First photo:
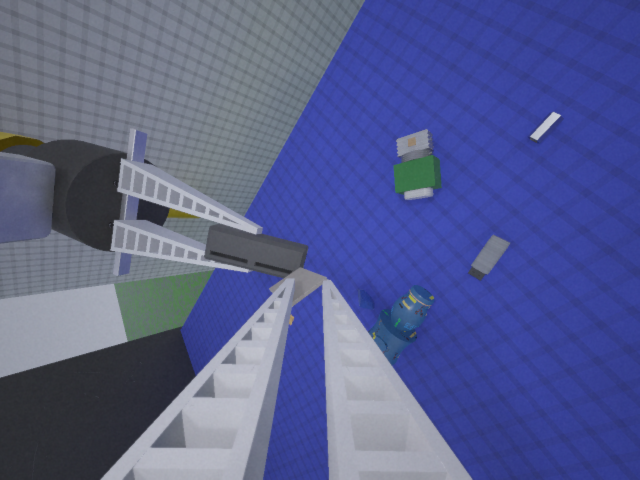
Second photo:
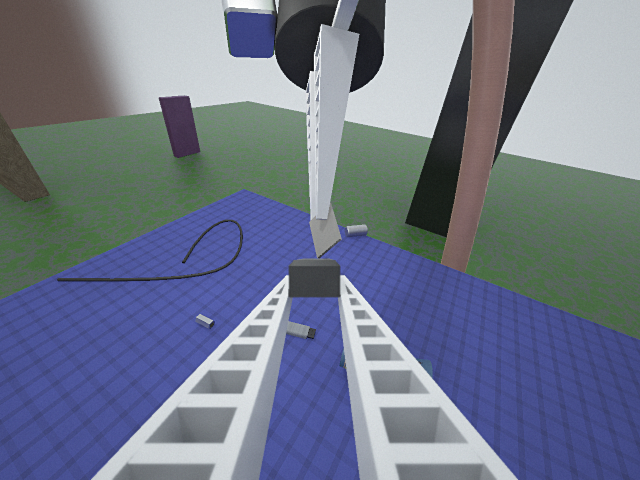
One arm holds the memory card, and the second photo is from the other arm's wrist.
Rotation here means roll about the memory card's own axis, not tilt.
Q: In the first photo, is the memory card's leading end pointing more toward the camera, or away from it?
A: Away

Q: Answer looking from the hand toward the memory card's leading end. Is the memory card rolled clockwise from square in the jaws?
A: No

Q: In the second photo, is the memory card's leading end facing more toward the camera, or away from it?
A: Toward

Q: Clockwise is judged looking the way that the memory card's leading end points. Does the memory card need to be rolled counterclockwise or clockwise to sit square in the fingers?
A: Clockwise

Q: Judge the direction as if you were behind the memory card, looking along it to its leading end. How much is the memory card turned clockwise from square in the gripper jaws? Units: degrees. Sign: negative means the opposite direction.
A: -29
